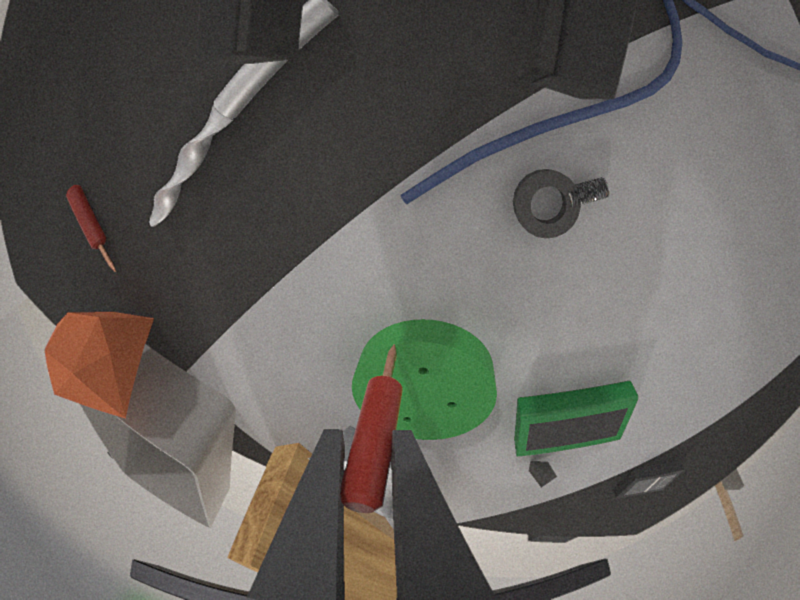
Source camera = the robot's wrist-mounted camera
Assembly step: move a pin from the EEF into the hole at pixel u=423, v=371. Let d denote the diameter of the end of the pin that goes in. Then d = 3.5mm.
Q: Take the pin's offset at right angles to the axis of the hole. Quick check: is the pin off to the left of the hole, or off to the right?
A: It's off to the left.
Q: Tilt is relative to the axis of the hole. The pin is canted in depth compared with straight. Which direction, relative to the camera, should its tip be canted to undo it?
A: Away from the camera
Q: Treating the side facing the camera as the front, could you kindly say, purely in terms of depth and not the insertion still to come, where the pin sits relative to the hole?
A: In front of it
